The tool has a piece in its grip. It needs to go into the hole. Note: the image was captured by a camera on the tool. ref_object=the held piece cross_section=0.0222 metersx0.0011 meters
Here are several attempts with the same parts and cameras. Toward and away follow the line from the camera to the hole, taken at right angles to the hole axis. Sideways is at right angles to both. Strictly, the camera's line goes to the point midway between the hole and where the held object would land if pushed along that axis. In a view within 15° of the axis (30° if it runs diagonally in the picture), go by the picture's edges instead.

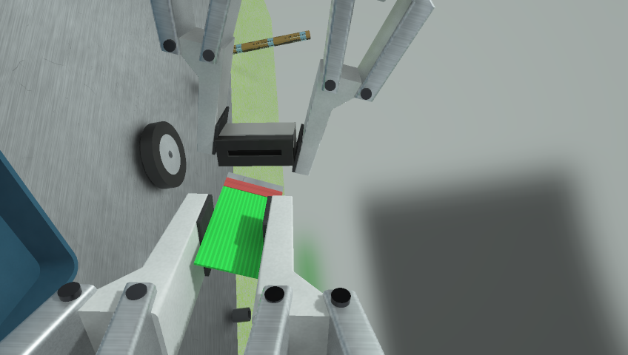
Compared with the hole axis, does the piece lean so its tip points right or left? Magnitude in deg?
2° left
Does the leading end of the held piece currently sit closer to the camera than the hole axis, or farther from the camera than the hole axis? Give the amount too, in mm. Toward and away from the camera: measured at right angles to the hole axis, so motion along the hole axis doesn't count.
0.8 mm farther
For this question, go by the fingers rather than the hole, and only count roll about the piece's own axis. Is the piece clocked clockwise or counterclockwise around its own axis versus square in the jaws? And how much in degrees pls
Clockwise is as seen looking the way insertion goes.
16° clockwise
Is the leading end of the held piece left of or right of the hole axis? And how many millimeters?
4.4 mm right

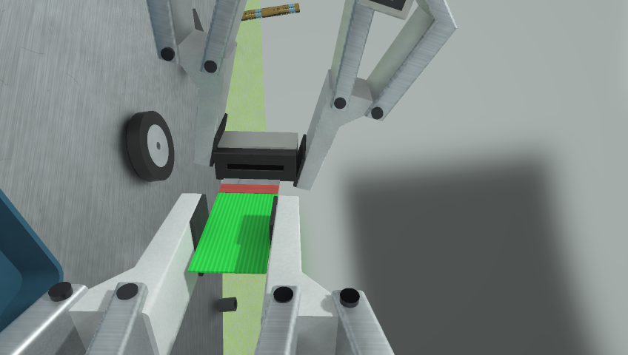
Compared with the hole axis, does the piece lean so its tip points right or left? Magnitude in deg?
0°
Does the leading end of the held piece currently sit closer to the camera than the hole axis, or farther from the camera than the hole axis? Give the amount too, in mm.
0.0 mm
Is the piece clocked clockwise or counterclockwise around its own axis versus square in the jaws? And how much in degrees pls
0°
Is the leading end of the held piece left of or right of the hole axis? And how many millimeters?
0.0 mm

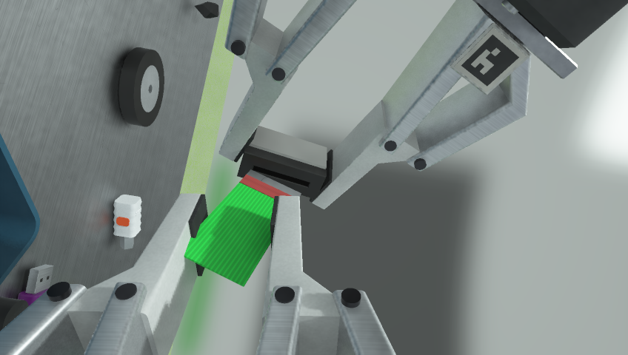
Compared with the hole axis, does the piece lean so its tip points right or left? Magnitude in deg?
16° right
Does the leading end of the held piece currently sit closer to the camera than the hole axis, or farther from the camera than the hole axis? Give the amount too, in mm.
0.4 mm closer
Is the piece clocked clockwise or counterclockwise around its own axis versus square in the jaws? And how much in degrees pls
17° clockwise
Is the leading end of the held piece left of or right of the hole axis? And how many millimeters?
1.8 mm left

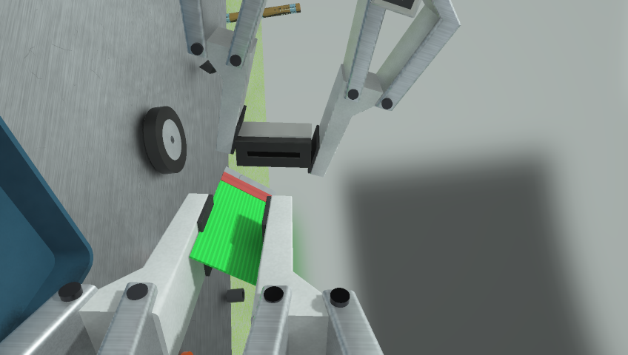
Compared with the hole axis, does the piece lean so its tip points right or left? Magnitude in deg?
0°
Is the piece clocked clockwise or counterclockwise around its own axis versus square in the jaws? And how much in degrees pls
30° clockwise
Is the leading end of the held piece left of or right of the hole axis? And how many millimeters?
6.7 mm left
